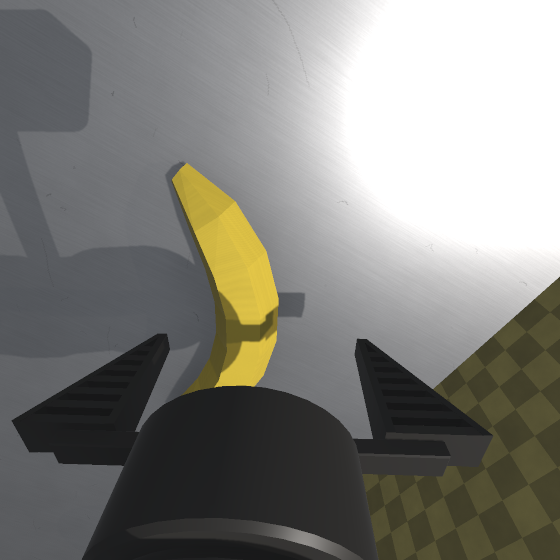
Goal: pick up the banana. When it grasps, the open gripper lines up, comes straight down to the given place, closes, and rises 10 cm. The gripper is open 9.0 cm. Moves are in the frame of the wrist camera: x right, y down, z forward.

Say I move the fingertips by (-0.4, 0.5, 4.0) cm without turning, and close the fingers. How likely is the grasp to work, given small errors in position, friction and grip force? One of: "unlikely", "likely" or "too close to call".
likely

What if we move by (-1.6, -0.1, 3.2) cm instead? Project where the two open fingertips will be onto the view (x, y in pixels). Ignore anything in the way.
(158, 329) and (314, 333)

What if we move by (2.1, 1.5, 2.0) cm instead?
(219, 363) and (386, 367)

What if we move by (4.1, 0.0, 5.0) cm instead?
(259, 327) and (402, 330)

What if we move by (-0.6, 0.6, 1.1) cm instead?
(164, 348) and (339, 353)
